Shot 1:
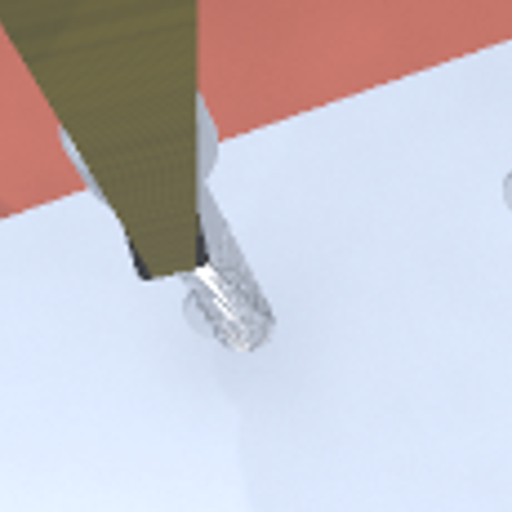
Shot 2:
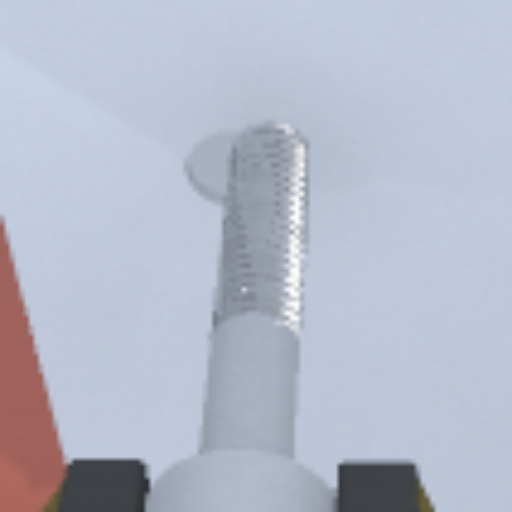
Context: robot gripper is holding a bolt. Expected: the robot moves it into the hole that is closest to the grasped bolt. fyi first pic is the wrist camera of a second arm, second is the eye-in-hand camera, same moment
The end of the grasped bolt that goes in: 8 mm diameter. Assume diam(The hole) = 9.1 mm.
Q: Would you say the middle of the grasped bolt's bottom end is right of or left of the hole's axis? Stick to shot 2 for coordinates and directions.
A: right
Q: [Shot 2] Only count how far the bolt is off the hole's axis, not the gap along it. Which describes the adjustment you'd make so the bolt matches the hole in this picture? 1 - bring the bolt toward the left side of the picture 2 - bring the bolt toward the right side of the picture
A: 1
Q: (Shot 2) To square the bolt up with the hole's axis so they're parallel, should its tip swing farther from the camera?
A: yes
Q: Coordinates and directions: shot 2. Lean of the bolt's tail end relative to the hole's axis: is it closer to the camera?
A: no
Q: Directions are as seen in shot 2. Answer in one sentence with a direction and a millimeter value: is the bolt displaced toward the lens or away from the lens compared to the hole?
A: It is displaced 3 mm toward the lens.
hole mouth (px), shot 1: (218, 308)
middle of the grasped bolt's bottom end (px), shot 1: (245, 326)
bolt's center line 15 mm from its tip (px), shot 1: (215, 271)
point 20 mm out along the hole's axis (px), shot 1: (198, 226)
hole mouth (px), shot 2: (232, 169)
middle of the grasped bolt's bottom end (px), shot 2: (271, 150)
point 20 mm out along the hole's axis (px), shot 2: (215, 296)
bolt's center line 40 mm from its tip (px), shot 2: (243, 484)
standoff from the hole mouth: 1 mm
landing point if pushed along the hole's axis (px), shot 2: (271, 146)
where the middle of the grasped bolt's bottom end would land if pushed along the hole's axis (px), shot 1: (246, 328)
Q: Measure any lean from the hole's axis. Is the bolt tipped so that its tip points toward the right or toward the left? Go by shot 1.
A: Its tip points toward the right.
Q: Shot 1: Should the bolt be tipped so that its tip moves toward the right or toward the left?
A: Its tip should move toward the left.
